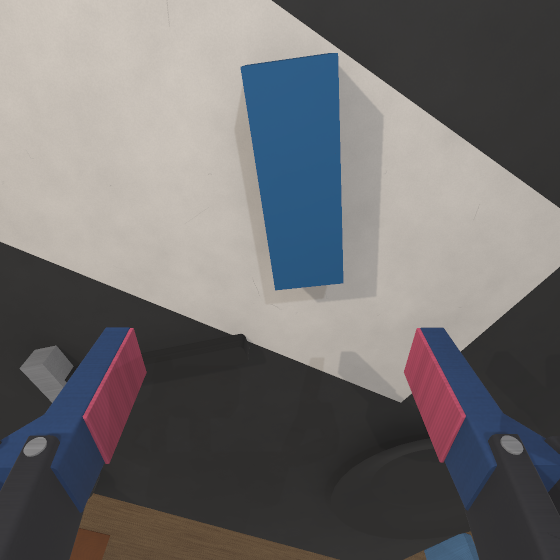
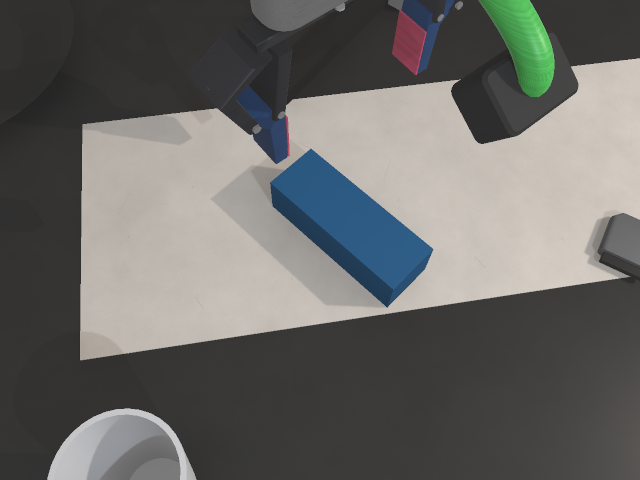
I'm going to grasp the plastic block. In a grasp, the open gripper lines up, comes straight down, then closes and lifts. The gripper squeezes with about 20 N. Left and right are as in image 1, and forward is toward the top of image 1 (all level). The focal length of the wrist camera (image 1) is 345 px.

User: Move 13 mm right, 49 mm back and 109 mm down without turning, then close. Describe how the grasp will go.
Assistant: The fingers miss it, and close on air.
